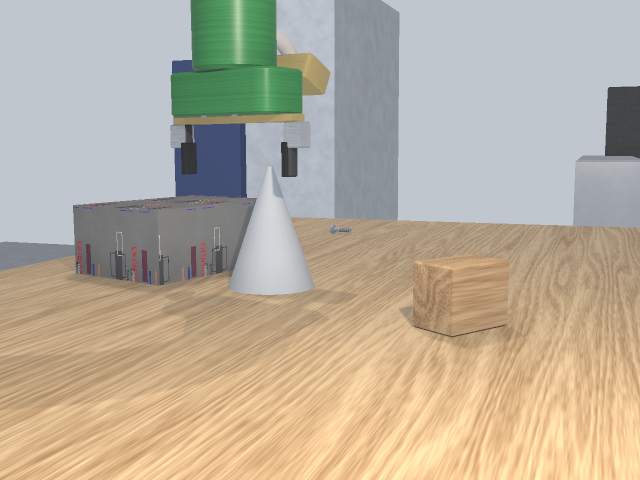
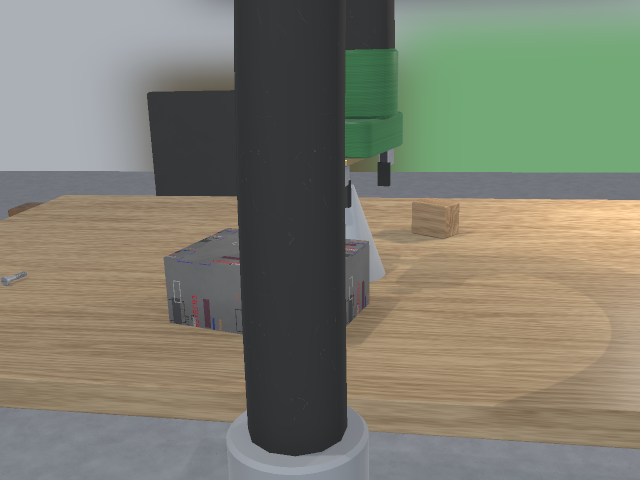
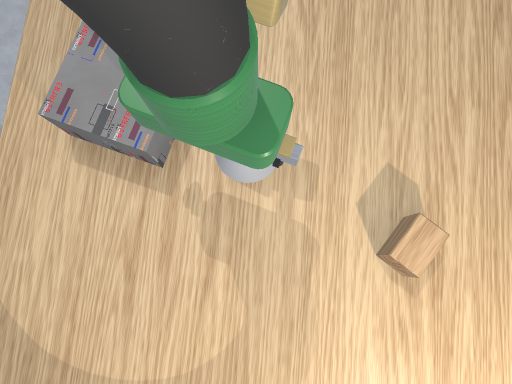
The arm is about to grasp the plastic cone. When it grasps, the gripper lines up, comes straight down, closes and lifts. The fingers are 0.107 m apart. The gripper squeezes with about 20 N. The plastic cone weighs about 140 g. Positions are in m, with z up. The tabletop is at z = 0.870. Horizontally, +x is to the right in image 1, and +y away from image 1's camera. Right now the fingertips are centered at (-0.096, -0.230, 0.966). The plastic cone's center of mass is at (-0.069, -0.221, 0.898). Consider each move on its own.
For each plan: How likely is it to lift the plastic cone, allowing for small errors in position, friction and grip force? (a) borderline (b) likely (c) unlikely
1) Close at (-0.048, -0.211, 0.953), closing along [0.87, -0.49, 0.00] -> c
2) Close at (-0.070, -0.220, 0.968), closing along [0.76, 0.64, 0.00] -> b
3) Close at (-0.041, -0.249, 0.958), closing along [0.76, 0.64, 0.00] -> c
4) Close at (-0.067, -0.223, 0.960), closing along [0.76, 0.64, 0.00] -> b
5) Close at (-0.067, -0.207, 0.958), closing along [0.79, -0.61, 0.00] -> c
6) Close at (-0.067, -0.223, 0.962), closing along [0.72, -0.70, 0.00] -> b
